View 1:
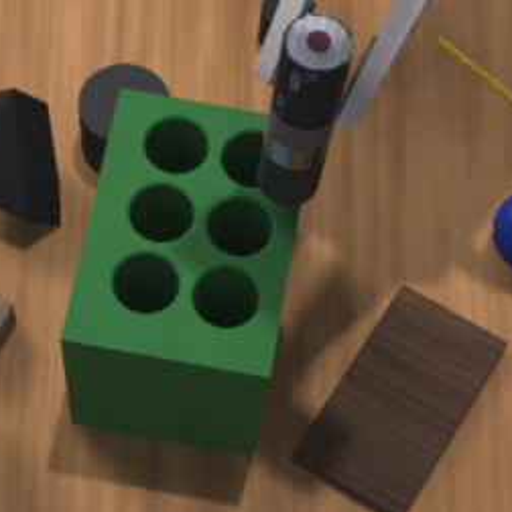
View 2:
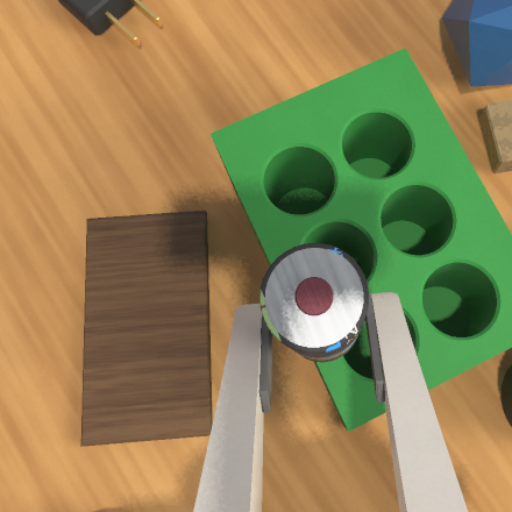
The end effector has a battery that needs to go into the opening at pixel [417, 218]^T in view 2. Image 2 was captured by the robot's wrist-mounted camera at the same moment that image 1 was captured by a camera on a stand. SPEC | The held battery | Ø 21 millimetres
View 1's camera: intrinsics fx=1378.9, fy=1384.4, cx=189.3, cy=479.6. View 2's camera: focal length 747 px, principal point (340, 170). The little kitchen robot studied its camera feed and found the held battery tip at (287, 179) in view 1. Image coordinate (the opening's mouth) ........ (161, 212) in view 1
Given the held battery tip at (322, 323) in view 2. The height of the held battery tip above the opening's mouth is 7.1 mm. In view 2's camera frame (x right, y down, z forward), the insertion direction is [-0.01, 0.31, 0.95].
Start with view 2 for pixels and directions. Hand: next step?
Swing the battery's top 2 degrees up in the image, pivoting on its leading end. Shift the battery 29 mm right and 32 mm up in the image. Then push it straight in.
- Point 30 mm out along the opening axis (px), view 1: (162, 162)
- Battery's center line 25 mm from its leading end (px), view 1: (297, 135)
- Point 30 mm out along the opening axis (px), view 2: (429, 191)
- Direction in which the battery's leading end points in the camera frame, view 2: [0.00, 0.27, 0.96]
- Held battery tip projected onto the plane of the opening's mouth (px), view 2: (322, 326)
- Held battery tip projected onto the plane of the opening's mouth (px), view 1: (285, 191)
